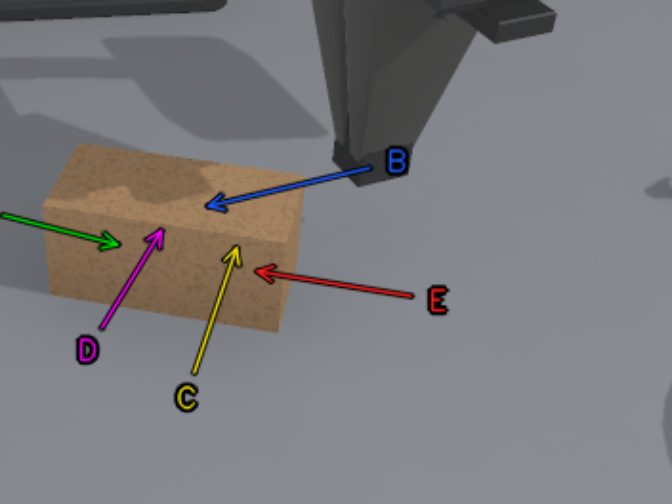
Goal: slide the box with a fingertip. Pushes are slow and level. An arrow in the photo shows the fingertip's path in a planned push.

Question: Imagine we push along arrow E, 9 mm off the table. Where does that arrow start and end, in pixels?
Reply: From (411, 296) to (257, 271)

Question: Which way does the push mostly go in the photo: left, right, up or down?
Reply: left

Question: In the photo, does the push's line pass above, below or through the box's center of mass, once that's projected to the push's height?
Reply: Through it

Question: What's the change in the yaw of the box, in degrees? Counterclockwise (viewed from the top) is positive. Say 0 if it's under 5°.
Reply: 0
